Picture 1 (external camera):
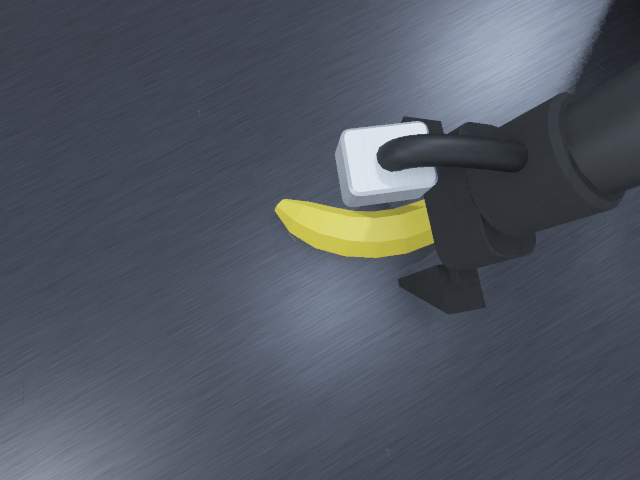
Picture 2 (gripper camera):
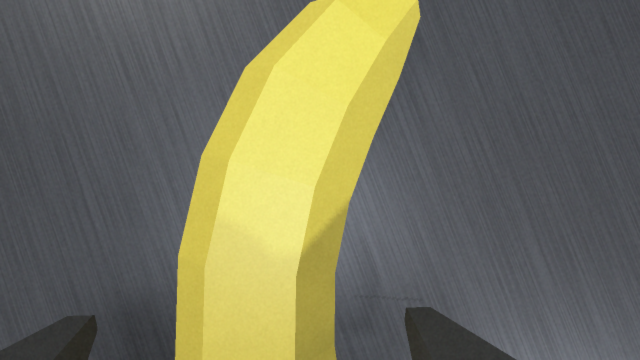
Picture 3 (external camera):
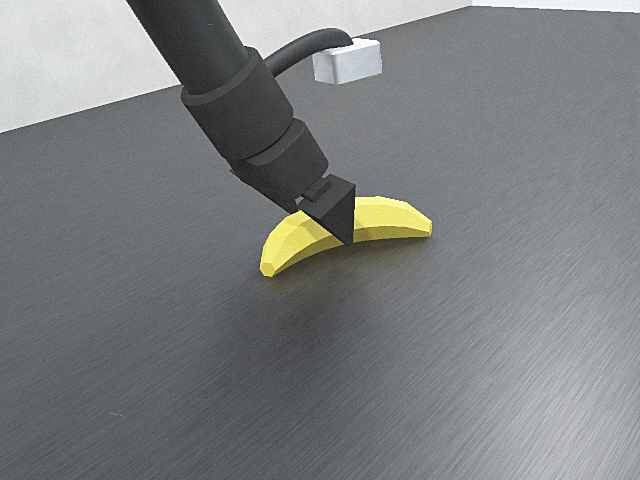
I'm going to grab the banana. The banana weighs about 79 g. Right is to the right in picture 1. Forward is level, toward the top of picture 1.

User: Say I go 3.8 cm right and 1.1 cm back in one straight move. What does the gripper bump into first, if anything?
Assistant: The banana
